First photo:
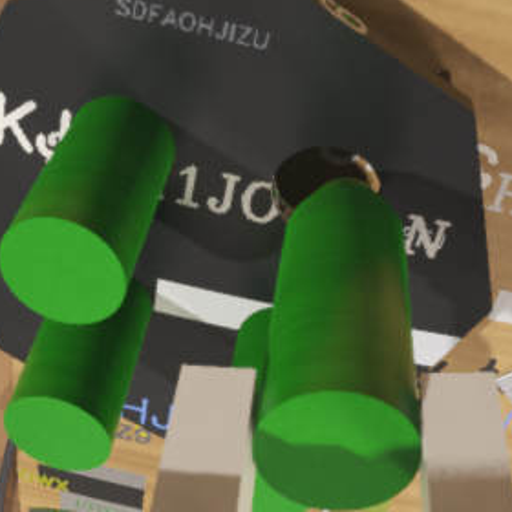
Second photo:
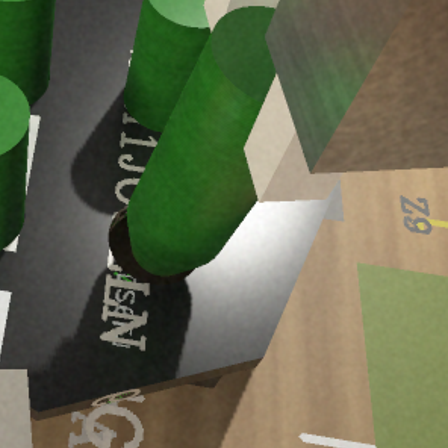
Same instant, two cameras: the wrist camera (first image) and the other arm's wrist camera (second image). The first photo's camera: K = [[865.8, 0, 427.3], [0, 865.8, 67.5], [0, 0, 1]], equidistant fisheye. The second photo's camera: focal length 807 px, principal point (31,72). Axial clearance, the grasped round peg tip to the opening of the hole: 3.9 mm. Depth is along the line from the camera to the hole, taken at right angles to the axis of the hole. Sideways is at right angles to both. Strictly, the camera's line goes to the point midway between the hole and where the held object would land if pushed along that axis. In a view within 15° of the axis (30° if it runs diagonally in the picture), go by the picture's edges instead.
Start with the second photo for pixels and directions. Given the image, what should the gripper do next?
Swing the grasped round peg's rear end 6.0 degrees left and 3.0 degrees towards the camera, pivoting on its leading end. Move the grasped round peg 1.4 mm left and 3.5 mm away from the camera. Then push it straight in.
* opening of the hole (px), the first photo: (325,193)
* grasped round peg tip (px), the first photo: (346,207)
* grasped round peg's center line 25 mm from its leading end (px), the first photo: (342,284)
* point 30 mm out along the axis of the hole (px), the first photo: (317,302)
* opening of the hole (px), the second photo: (155,240)
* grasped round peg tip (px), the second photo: (159,249)
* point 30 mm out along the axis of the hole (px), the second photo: (180,165)
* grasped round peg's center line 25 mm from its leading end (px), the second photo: (197,186)
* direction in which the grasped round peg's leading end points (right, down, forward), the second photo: [-0.15, 0.62, 0.77]
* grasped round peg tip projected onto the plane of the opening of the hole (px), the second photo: (156,257)
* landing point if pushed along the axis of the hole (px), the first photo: (346,195)
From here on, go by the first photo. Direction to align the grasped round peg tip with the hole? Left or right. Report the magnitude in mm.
3.8 mm left
